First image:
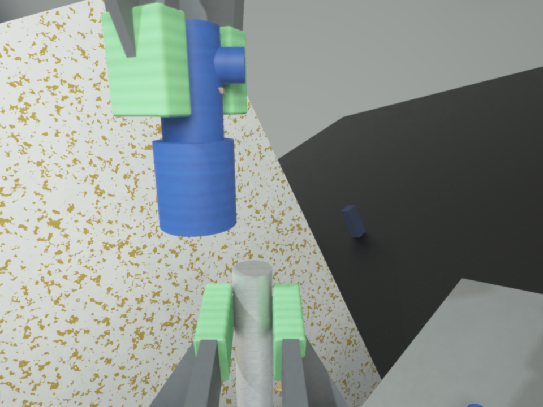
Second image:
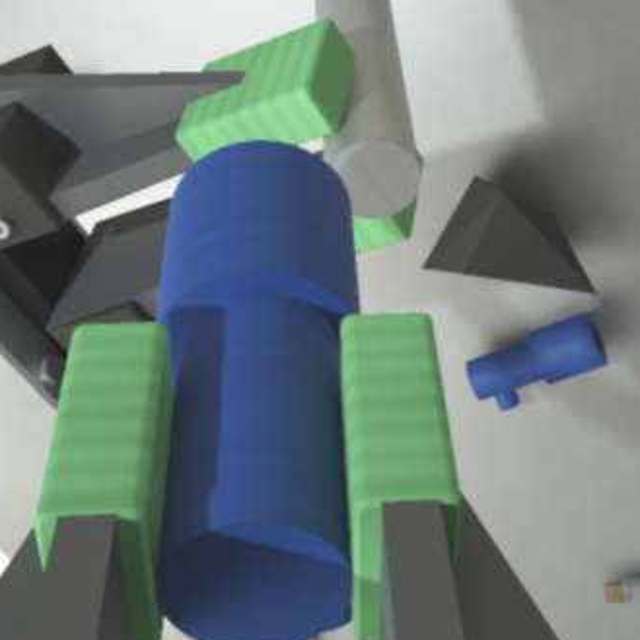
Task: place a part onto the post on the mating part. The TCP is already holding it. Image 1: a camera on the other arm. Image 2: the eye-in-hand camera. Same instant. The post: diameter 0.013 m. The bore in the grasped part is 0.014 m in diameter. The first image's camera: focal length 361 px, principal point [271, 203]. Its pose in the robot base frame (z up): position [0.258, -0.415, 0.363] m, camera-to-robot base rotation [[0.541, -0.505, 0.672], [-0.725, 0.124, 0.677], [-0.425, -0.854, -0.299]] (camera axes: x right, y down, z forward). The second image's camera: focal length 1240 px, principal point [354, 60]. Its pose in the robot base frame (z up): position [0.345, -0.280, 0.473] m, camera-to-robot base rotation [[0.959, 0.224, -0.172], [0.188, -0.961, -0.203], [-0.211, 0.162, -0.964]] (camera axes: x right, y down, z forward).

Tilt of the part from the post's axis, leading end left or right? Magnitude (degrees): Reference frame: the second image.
0°
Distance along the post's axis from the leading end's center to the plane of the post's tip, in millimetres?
18.0 mm
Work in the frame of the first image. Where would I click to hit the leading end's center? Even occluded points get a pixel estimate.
[199, 224]
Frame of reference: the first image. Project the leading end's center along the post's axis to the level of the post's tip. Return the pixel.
[202, 281]
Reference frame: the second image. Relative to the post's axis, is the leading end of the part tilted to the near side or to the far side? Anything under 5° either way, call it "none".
none
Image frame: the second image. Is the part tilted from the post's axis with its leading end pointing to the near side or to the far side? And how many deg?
0°
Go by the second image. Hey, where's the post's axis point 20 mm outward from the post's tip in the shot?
[384, 275]
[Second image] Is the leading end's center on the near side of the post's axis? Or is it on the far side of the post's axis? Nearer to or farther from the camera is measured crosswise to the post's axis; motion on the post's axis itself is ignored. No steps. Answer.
near side
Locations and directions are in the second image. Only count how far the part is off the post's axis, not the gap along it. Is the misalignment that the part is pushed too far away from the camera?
No
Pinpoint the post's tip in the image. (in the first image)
[252, 268]
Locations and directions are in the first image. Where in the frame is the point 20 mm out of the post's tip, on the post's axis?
[250, 208]
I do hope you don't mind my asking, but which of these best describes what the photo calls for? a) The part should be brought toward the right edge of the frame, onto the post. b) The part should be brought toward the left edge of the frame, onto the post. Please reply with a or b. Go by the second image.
a
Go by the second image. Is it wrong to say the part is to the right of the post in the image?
Yes
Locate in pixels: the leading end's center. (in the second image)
[261, 214]
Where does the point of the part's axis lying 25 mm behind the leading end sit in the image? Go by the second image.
[258, 361]
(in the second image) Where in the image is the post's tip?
[373, 180]
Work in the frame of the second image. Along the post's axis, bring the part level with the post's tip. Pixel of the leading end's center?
[262, 131]
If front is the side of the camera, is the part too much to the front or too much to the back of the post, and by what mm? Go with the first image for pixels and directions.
Too much to the front, 6.9 mm.
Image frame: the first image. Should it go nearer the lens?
No
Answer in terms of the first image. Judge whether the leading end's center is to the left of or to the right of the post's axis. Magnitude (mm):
left, 15.4 mm
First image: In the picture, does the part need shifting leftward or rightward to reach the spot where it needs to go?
It needs shifting rightward.
